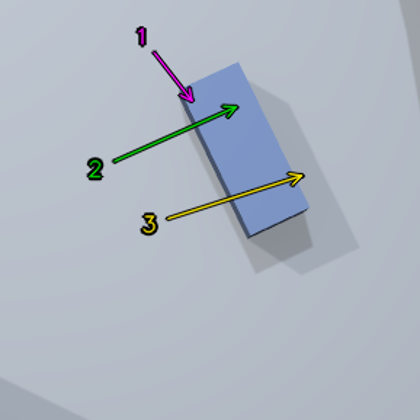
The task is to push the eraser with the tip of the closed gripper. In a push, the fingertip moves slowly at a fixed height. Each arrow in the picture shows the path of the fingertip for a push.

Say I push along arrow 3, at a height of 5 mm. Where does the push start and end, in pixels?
From [167, 218] to [301, 175]

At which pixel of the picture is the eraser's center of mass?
[242, 151]

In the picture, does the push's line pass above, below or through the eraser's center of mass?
Below it

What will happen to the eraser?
It slides, and turns counterclockwise by about 55° (seen from above).
